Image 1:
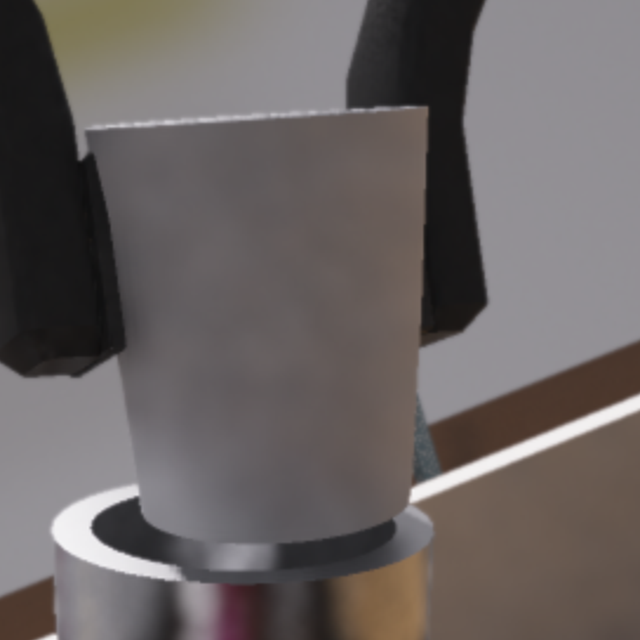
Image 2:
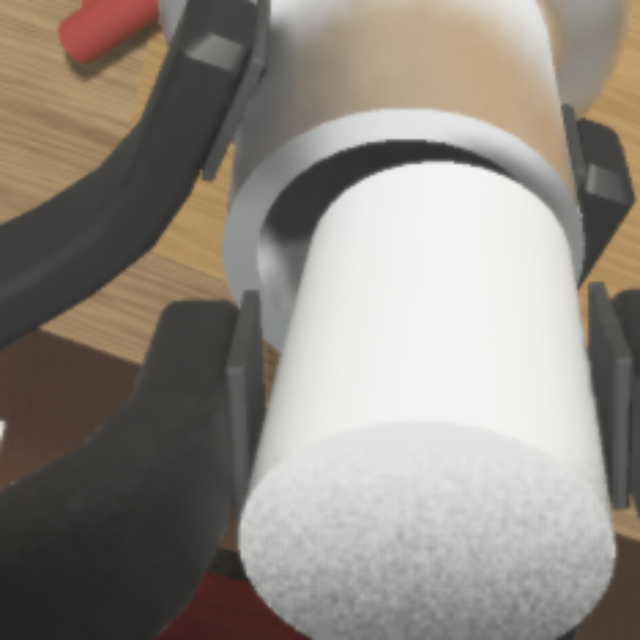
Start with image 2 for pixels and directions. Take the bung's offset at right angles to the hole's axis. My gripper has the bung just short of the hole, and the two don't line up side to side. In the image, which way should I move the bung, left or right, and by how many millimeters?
Left, 3.2 mm

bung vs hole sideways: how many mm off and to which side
3.2 mm, right

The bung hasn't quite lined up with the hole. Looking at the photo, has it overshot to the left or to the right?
It has overshot to the right.

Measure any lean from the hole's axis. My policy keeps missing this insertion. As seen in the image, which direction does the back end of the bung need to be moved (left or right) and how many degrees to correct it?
Right, 4 degrees

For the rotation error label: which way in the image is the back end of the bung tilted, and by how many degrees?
Left, 4°

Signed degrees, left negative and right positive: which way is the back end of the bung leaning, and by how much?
-4°
